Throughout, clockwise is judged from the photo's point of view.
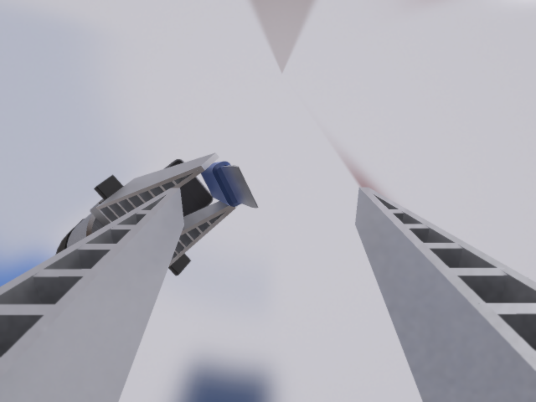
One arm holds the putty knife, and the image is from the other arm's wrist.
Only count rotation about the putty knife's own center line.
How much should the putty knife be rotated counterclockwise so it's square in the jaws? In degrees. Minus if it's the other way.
13
